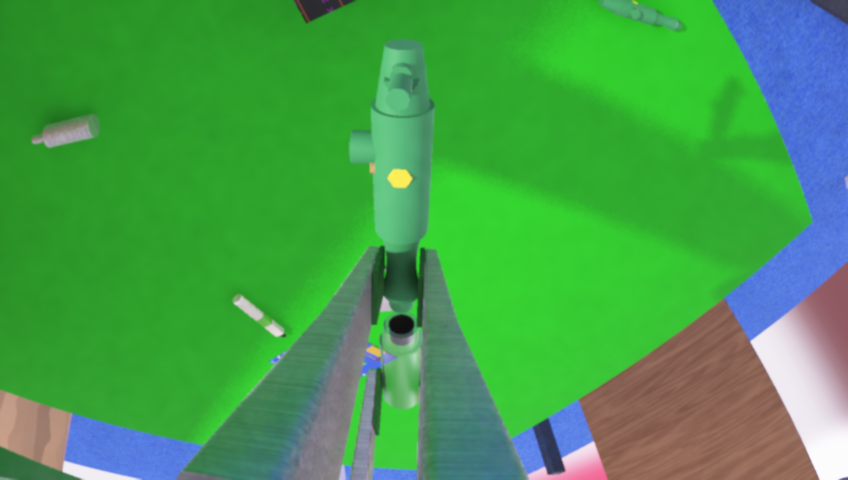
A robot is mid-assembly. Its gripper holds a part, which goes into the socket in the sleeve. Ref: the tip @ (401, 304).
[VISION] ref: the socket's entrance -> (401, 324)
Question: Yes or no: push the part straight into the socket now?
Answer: Yes. It's lined up and straight, so push it straight in.
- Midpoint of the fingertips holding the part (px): (402, 269)
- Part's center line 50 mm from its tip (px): (402, 144)
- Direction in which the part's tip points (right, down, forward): [-0.03, 0.75, 0.66]
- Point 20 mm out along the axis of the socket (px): (401, 275)
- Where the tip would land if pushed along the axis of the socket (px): (401, 324)
